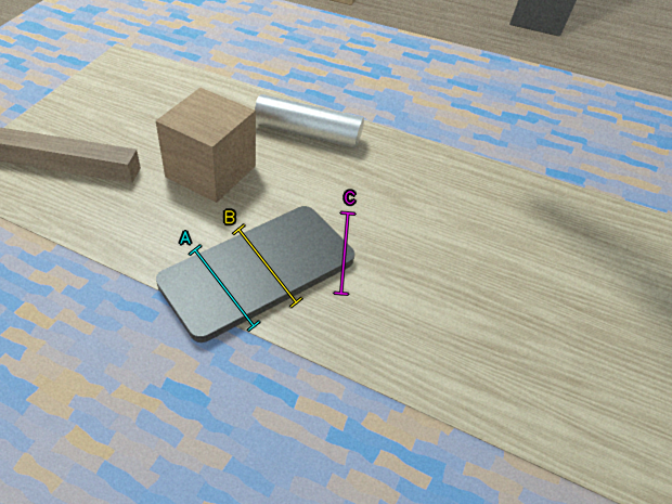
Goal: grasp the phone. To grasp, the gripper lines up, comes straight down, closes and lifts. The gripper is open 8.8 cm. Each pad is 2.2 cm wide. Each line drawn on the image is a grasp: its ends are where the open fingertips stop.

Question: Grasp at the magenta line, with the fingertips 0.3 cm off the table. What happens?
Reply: It slips out as the fingers close.
